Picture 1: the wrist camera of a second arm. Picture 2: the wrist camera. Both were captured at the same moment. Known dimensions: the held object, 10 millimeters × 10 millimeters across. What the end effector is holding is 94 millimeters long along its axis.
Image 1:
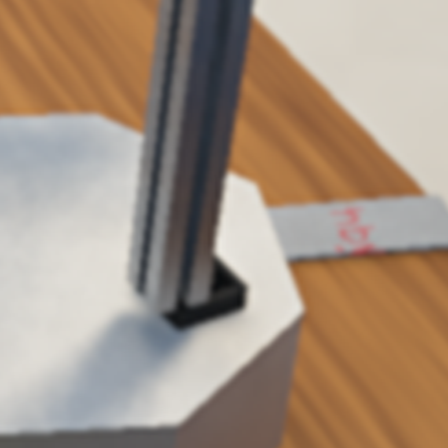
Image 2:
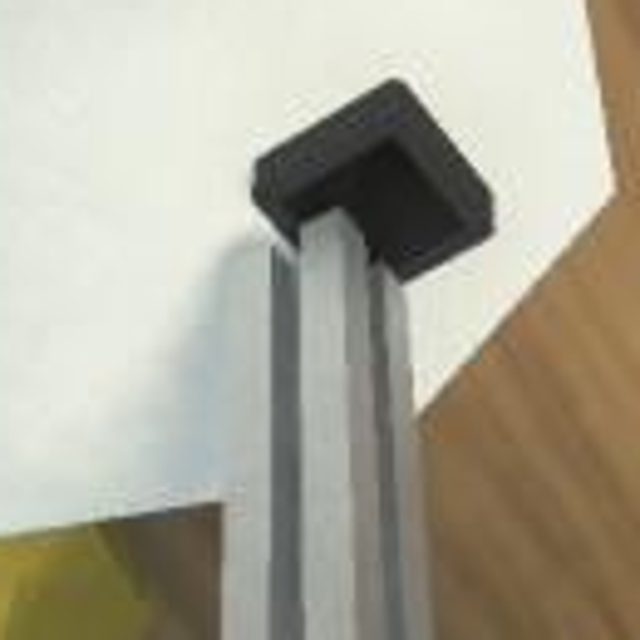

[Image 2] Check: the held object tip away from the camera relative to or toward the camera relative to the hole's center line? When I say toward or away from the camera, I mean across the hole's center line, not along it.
Away
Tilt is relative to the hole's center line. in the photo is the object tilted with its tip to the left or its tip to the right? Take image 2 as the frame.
left
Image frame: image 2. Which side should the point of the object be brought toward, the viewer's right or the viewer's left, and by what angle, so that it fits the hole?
The viewer's right, 1.7°
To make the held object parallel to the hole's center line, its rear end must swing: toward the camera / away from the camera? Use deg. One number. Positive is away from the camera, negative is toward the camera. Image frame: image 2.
0.9
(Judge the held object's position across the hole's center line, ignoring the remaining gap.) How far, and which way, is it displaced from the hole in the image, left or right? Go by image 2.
4.2 mm left
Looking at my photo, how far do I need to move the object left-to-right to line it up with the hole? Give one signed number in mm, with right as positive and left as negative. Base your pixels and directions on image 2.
+4.2 mm
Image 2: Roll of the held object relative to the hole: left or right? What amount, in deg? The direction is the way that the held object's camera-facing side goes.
Right, 3.3°
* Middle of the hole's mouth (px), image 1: (192, 276)
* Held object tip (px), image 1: (166, 290)
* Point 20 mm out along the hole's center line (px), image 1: (203, 179)
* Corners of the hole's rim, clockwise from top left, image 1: (149, 268), (201, 251), (236, 285), (183, 302)
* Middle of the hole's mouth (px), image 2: (374, 214)
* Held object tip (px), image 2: (319, 278)
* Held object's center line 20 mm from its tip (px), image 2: (323, 448)
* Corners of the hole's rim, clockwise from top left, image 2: (278, 200), (392, 134), (469, 228), (357, 289)
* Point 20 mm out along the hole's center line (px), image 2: (376, 385)
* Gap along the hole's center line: 0.09 cm
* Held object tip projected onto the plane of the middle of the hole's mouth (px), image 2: (319, 271)
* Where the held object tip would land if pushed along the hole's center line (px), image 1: (165, 294)
